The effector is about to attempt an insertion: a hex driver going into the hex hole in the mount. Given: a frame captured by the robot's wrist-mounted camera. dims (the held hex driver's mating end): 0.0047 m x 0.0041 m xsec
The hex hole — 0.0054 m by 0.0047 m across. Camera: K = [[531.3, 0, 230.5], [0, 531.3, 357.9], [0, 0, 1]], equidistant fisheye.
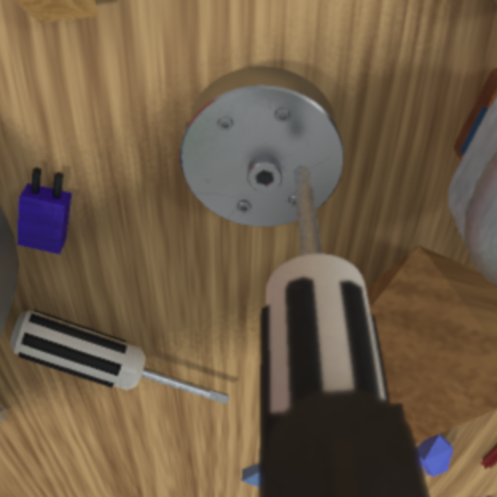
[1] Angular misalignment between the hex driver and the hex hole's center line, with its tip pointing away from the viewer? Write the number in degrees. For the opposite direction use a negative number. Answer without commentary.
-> -0.8
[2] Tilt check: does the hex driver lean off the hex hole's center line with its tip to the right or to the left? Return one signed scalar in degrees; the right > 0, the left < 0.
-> -0.4
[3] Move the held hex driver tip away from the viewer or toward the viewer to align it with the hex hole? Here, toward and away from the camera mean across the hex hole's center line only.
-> away
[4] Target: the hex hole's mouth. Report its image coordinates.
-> [264, 178]
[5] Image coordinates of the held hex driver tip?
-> [301, 171]
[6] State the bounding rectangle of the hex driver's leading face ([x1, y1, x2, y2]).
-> [293, 164, 309, 178]
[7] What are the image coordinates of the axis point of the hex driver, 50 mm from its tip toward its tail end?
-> [316, 304]
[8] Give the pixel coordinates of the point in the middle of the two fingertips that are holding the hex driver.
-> [336, 447]
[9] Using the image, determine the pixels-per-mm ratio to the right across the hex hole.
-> 3.5
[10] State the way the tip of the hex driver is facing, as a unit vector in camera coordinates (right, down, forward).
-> [0.04, -0.78, 0.63]
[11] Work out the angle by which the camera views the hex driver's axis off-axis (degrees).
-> 31.2°
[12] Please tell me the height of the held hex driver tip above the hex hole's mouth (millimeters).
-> 8.1 mm
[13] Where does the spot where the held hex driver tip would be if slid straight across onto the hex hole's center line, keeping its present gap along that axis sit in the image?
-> [264, 193]
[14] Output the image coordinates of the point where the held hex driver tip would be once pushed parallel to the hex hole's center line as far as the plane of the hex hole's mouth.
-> [300, 157]
